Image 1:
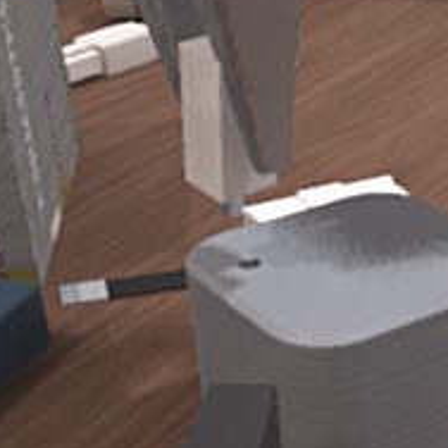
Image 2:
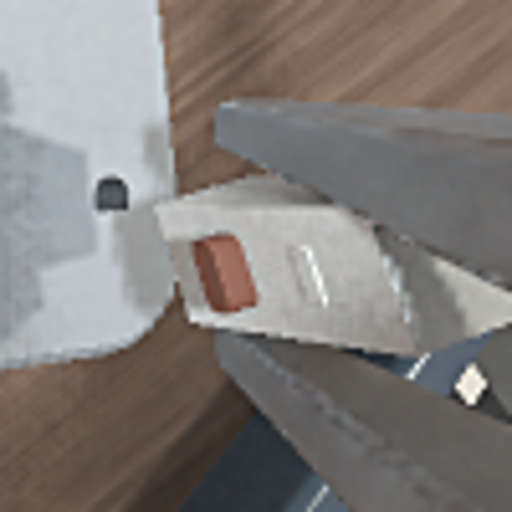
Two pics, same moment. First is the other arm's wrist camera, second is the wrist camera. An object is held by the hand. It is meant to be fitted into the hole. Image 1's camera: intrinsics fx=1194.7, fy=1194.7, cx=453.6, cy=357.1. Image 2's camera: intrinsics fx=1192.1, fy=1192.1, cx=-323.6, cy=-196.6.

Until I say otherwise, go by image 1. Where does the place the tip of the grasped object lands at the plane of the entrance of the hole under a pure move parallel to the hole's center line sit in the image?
(236, 258)
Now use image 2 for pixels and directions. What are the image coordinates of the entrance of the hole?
(111, 197)
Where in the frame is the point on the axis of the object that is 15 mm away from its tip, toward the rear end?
(292, 251)
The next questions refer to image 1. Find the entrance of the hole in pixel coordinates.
(249, 263)
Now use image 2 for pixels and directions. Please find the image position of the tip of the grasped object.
(179, 244)
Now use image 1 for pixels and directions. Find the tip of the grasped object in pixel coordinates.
(231, 212)
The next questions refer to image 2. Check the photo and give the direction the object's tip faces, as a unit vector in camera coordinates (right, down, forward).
[-0.26, 0.30, 0.92]
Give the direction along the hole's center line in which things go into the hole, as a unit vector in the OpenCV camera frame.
[-0.27, 0.15, 0.95]
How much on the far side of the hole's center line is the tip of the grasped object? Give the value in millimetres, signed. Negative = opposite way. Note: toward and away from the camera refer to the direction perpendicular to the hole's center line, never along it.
1.7
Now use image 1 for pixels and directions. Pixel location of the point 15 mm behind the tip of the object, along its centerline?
(229, 134)
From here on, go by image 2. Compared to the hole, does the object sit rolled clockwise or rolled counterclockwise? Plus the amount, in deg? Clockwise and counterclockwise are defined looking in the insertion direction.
Unclear from this view: somewhere between 11 deg clockwise and 21 deg counterclockwise. I'd look again from closer, or from another side.
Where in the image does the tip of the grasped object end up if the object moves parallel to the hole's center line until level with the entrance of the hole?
(121, 227)
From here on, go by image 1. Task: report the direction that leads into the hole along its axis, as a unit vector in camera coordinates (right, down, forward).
[0.01, 0.86, 0.51]
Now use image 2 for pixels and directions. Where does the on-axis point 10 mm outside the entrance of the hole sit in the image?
(176, 214)
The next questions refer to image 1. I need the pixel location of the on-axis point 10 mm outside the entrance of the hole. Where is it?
(243, 211)
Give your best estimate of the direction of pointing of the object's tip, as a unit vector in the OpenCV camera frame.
[-0.09, 0.79, 0.61]
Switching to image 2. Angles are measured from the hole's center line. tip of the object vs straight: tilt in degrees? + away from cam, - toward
+3°
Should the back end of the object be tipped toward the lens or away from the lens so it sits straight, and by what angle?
Away from the lens, 3°
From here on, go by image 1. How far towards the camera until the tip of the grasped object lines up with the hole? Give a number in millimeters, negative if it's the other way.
2.3
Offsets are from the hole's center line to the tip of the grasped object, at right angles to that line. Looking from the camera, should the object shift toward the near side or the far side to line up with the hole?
Near side
